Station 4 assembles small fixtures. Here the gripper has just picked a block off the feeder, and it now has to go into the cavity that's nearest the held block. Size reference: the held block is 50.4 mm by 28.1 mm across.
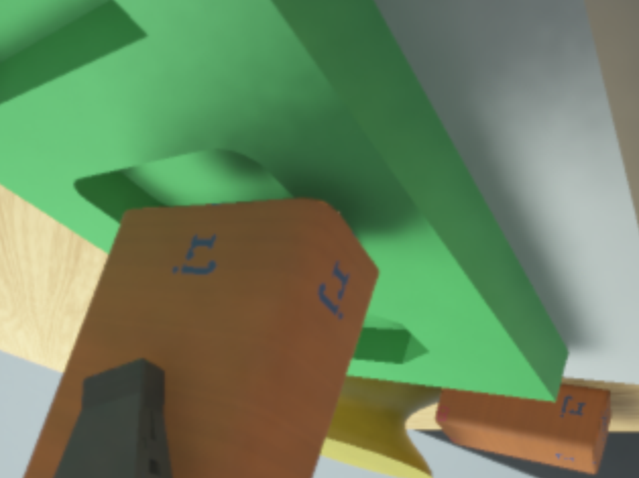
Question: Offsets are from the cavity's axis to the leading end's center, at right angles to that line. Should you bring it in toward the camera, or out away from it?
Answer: Out away from it
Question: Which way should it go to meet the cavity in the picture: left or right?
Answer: Left
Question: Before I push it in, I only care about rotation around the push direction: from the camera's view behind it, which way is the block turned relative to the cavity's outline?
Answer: Clockwise
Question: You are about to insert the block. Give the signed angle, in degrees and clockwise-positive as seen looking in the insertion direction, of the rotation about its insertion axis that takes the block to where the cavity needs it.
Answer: -4°
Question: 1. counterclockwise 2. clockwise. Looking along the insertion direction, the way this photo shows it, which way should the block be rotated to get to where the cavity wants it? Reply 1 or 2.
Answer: 1
